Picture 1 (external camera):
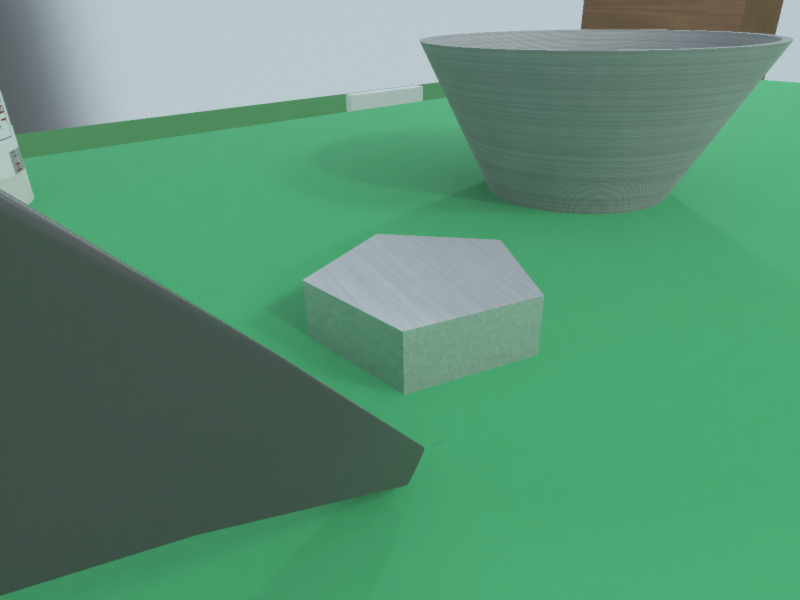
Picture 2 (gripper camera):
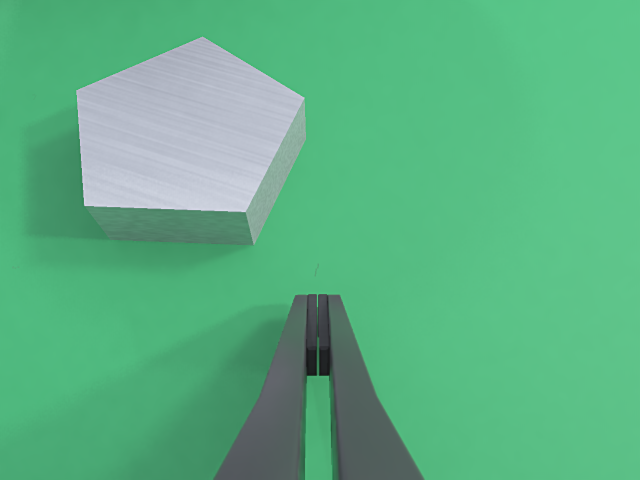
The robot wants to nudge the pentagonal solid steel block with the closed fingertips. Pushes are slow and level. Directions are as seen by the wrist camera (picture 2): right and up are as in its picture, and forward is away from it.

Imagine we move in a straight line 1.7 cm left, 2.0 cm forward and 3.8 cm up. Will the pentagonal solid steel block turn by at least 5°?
Yes

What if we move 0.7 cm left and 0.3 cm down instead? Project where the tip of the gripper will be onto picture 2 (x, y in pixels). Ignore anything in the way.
(289, 318)
